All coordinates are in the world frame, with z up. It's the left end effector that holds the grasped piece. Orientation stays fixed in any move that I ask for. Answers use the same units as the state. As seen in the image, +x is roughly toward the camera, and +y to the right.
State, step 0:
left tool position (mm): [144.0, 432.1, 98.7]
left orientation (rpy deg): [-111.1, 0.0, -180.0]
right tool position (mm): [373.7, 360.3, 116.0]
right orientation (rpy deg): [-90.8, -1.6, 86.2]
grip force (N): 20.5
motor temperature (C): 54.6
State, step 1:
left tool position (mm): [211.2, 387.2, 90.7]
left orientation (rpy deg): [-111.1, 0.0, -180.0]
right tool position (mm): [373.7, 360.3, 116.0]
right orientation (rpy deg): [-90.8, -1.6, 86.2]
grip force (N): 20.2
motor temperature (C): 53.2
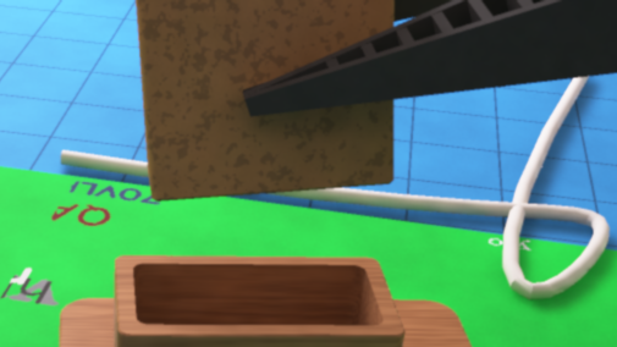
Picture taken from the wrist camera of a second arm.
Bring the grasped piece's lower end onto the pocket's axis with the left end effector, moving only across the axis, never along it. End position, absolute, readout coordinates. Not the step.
[219.5, 385.4, 90.7]
